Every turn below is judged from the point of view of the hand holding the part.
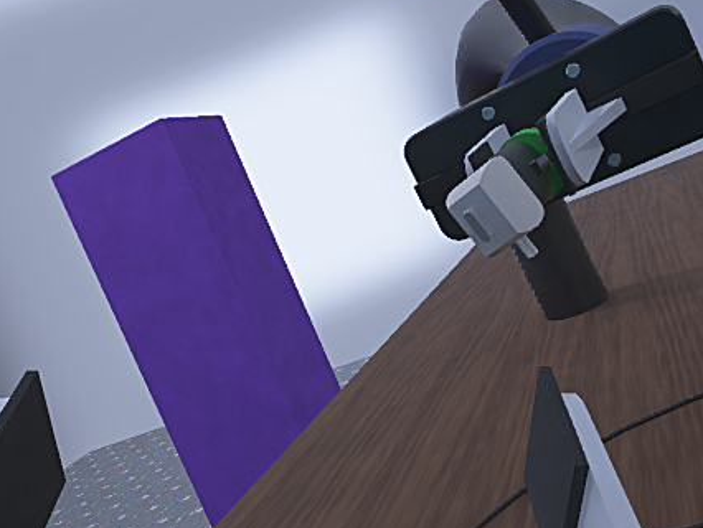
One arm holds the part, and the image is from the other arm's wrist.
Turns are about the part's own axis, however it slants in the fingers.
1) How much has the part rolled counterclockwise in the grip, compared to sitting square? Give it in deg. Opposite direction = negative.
-13

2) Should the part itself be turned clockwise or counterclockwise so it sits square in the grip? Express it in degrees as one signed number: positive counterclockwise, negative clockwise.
13
